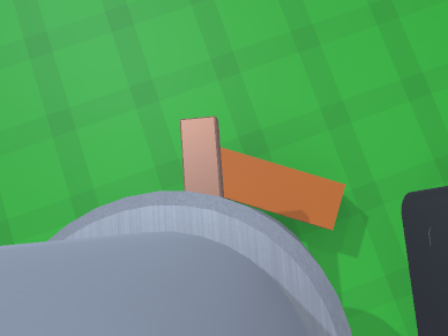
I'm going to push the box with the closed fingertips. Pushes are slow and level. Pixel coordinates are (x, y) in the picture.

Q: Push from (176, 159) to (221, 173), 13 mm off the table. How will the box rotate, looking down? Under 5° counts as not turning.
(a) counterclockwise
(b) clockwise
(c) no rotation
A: c
